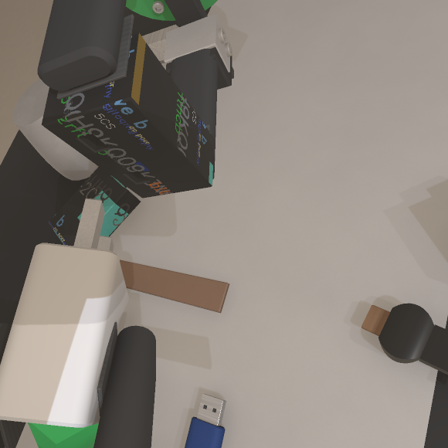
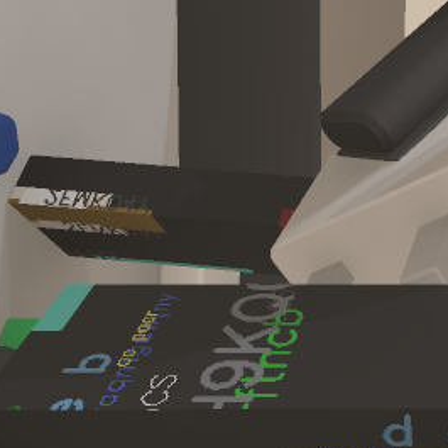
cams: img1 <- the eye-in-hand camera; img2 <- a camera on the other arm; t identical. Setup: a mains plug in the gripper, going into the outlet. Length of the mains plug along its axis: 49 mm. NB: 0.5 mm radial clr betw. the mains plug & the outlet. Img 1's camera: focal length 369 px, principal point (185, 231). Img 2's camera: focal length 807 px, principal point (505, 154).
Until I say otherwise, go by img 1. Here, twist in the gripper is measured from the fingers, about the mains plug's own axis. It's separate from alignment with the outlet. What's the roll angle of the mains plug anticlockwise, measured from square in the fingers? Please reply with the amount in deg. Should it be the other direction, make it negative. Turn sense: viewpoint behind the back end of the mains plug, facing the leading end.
-2
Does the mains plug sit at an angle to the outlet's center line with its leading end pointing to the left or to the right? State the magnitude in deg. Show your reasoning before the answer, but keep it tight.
Leading end at (101, 223)
30 mm back along its center line: (77, 332)
If it were straight, that would be at (86, 334)
The difference has a component of 8.5 px to the left
At about 4.14 px/mm, that's 8.5 / 4.14 = 2.1 mm
Its back end leans asin(2.1 / 30) = 4° that way, so its leading end points to the right
Answer: 4° right
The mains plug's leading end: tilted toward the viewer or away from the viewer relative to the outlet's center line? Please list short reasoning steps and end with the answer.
If it were straight, the mains plug would be seen about 71° from end-on
It's seen about 65° from end-on
Its back end leans 71 - 65 = 6° toward the viewer, so its leading end points away from the viewer
Answer: away
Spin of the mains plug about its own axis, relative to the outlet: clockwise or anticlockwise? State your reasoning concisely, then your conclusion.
Across its leading end, its midline runs from (94, 223) to (108, 224)
Matched to the outlet, that would run from (96, 224) to (107, 222)
So it's rolled about 30° clockwise
Answer: clockwise
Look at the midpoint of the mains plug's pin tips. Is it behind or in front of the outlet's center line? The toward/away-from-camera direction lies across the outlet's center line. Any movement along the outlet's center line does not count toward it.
in front
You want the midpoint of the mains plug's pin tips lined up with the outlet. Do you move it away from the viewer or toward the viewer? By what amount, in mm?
2.2 mm away
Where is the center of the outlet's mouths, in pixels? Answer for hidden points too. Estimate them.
(117, 162)
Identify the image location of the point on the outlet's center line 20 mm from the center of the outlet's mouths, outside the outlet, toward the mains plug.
(109, 223)
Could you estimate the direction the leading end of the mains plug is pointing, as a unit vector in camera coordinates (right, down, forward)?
[0.10, -0.90, 0.43]
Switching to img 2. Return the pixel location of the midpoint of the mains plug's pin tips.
(362, 309)
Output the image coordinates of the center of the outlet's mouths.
(315, 415)
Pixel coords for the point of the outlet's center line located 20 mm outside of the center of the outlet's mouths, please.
(341, 314)
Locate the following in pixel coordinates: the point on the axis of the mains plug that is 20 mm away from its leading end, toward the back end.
(393, 234)
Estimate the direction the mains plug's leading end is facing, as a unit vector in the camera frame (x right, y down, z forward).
[-0.11, 0.47, -0.87]
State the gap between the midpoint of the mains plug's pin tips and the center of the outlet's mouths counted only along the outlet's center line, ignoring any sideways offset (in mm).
21.1
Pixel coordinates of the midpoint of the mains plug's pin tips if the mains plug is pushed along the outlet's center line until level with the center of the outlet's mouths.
(339, 415)
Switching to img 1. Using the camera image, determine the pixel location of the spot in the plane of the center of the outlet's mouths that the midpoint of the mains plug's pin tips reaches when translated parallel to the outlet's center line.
(110, 157)
